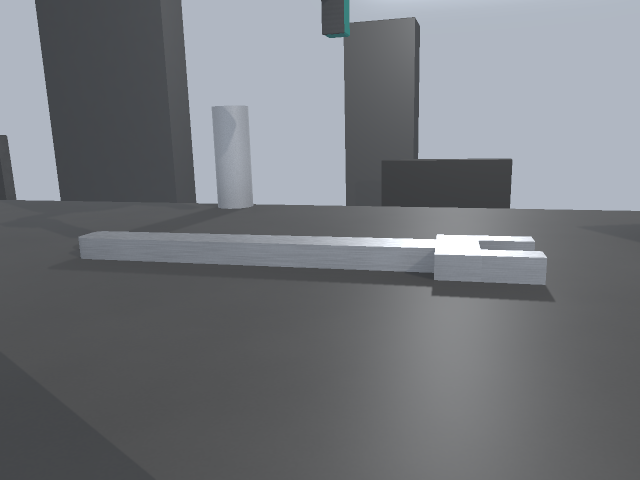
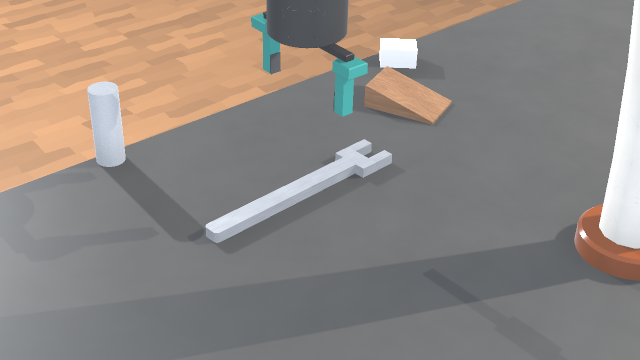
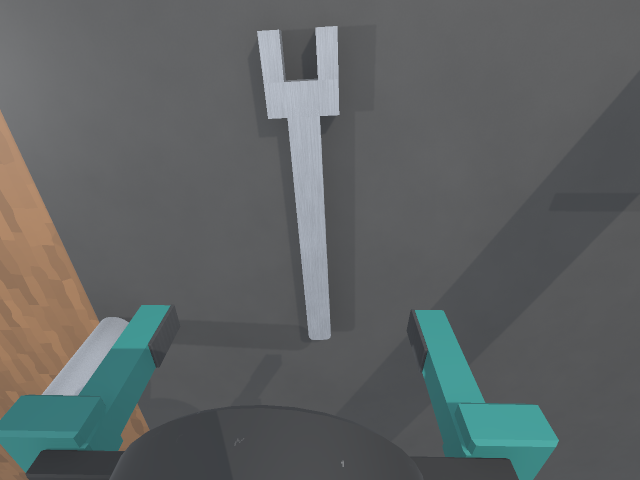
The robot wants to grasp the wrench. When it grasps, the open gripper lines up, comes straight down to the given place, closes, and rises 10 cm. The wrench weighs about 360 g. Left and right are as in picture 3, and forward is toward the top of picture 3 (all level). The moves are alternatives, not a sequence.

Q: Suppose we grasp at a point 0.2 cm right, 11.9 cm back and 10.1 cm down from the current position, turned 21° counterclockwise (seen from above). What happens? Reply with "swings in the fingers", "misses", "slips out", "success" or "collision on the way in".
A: slips out

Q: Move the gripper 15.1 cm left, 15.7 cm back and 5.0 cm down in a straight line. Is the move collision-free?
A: No.

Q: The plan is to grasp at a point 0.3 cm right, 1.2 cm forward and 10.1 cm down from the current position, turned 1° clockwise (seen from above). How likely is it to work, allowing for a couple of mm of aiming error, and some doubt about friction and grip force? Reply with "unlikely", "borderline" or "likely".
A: likely

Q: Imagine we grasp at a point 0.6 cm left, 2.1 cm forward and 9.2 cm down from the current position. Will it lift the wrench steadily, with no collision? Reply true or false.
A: false

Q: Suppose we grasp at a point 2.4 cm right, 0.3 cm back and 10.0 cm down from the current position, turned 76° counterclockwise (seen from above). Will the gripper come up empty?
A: Yes.

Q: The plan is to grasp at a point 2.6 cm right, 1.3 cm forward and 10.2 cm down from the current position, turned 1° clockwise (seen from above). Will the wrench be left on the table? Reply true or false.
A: false

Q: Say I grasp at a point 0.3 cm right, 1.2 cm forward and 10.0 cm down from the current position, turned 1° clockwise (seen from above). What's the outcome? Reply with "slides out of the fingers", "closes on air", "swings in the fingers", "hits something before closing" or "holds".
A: holds

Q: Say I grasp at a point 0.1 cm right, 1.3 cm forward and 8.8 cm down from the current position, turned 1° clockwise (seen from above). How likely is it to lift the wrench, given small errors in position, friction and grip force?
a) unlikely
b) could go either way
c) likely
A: a

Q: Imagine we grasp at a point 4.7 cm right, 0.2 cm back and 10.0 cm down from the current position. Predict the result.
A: A finger hits the wrench on the way in.

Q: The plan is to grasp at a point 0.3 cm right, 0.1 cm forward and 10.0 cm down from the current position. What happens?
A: It's held firmly, and lifts cleanly.

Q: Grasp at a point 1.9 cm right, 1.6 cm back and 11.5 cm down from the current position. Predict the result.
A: A finger hits the table on the way in.
